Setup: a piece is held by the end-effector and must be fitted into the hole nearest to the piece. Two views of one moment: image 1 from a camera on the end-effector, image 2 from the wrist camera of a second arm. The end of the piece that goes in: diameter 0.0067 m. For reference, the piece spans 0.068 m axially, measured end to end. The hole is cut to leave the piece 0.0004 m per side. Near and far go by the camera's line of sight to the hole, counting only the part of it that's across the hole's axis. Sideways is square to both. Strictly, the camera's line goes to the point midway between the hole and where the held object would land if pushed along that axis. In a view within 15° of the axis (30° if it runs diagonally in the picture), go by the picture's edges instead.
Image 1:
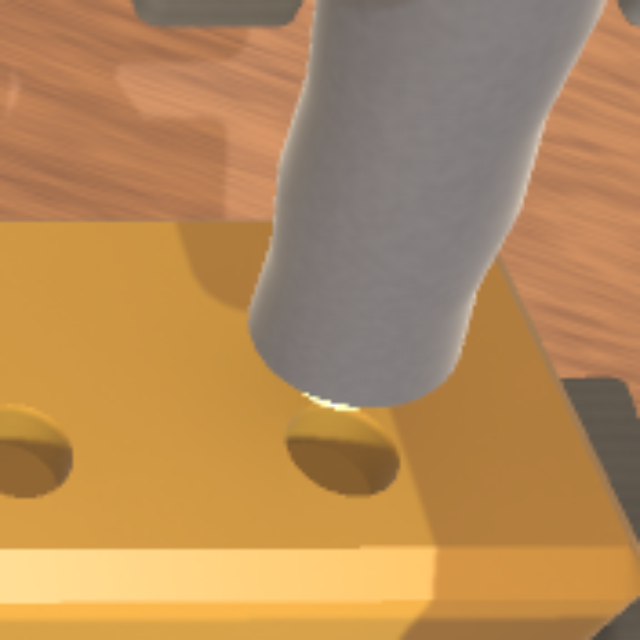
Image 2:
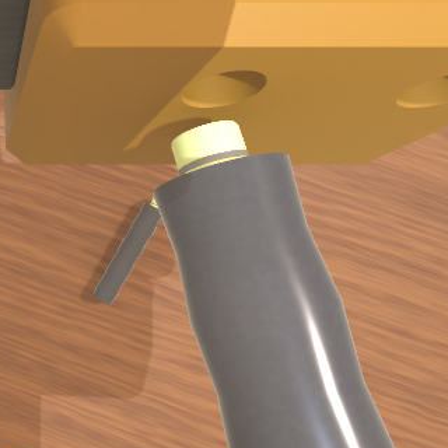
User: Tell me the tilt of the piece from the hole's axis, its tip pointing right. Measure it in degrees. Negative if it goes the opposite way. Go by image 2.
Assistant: -8
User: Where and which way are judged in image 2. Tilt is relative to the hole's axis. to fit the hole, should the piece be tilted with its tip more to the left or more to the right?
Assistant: right
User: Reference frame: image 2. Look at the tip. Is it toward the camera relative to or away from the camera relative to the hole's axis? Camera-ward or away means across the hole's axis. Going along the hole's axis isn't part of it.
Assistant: away
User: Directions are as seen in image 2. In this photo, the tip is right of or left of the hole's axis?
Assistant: left
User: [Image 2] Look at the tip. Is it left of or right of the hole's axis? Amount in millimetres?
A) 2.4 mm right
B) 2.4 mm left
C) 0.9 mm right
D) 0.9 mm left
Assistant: B
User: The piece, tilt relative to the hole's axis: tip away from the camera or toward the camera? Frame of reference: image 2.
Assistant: toward
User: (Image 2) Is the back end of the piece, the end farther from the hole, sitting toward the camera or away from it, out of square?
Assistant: Away from it
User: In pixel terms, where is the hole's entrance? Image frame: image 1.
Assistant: (342, 448)
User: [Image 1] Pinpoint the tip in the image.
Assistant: (339, 371)
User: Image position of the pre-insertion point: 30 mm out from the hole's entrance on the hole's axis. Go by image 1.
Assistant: (554, 125)
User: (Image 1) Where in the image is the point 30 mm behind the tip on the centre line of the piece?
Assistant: (443, 28)
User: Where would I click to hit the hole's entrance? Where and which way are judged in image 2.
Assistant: (223, 90)
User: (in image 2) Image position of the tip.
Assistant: (203, 134)
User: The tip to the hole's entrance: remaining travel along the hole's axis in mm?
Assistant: 2.7 mm
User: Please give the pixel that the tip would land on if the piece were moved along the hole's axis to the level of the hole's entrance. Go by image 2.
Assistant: (199, 111)
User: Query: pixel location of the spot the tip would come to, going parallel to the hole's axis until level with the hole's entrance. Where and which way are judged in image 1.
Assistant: (325, 394)
